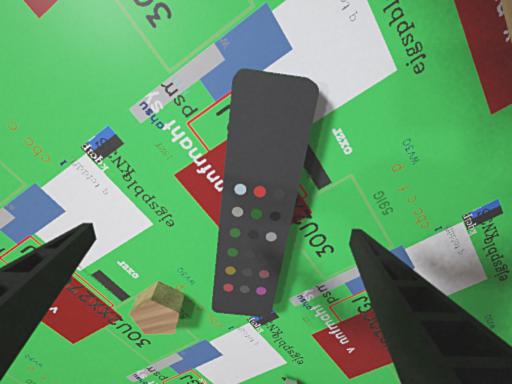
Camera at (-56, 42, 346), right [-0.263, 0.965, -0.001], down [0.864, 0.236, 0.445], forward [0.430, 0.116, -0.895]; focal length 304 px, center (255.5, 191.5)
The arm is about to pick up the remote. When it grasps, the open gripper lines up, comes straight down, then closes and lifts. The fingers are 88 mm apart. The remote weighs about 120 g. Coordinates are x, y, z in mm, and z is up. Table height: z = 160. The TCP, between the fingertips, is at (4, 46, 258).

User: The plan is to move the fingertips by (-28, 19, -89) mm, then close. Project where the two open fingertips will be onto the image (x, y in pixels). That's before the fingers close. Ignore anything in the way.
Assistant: (204, 111) and (357, 115)

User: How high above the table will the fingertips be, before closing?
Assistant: 9 mm

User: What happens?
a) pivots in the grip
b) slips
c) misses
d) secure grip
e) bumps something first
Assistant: d

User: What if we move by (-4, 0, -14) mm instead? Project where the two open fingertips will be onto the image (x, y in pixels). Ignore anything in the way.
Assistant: (112, 202) and (343, 208)

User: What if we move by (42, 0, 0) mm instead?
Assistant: (91, 314) and (309, 318)

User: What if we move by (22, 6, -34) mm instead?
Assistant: (139, 230) and (323, 234)

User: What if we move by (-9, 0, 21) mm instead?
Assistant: (59, 247) and (383, 254)
